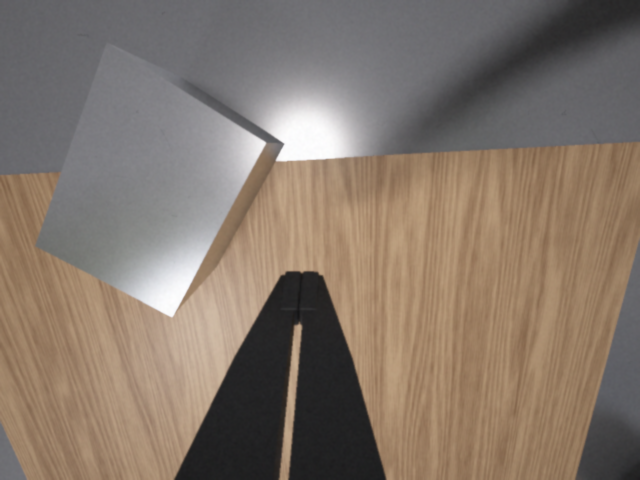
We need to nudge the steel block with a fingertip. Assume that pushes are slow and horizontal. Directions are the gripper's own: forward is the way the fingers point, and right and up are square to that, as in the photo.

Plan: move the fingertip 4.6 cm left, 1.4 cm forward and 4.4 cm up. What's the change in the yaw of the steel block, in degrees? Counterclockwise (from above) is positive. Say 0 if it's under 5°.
19
